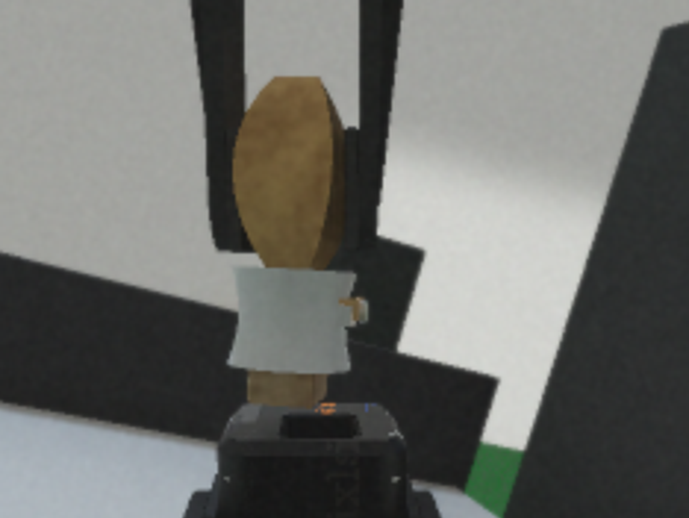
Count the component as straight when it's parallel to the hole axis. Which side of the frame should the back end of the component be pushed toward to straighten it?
Left

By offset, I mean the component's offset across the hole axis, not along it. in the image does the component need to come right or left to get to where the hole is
right

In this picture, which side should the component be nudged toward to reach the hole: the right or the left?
It should be nudged toward the right.

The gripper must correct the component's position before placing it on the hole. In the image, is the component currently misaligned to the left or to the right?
To the left
